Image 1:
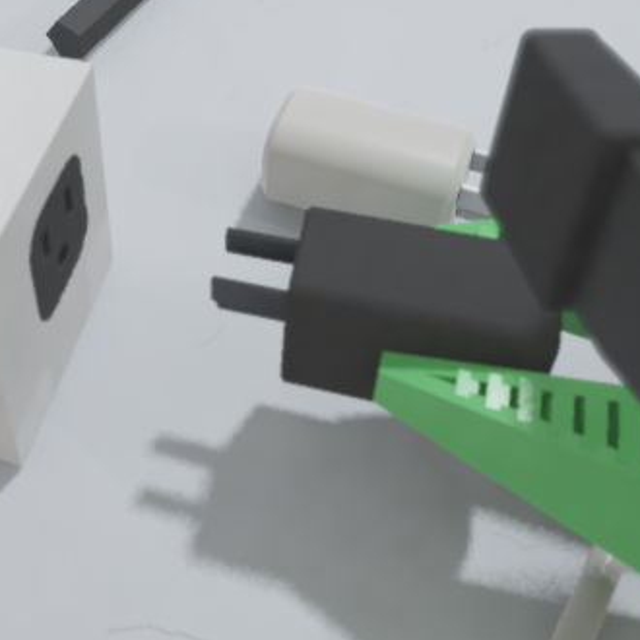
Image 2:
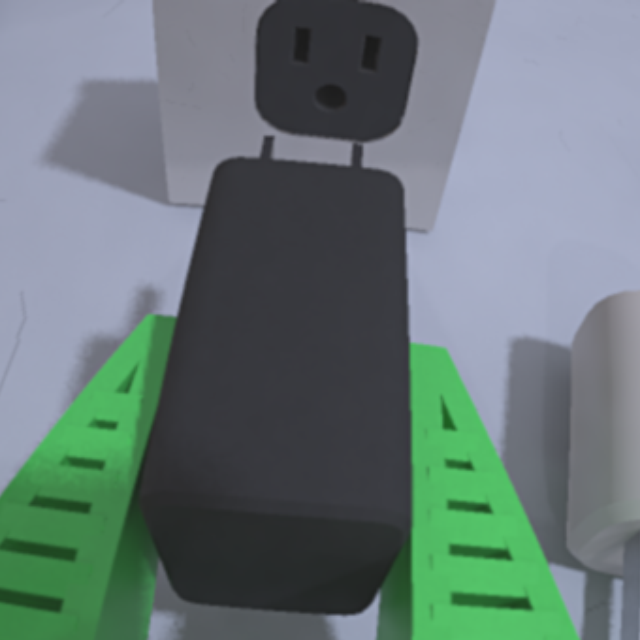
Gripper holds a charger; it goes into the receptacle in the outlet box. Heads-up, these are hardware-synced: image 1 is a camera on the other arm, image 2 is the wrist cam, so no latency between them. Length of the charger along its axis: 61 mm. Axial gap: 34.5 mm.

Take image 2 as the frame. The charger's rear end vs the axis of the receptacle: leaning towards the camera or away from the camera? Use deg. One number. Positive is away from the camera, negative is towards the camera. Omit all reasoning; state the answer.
0
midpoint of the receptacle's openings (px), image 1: (60, 238)
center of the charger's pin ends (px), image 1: (218, 279)
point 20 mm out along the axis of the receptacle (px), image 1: (150, 259)
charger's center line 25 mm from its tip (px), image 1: (344, 304)
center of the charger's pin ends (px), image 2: (309, 181)
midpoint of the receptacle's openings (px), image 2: (333, 72)
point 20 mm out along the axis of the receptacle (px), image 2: (323, 129)
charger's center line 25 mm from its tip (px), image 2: (297, 301)
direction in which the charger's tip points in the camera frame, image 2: [0.04, -0.88, 0.48]
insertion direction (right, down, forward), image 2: [0.08, -0.88, 0.48]
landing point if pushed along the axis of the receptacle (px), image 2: (328, 73)
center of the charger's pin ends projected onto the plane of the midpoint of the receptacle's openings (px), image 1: (59, 242)

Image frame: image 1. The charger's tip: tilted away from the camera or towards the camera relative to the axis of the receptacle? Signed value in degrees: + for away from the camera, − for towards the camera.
-1

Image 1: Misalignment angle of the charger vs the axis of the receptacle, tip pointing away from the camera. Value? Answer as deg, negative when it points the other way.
-1
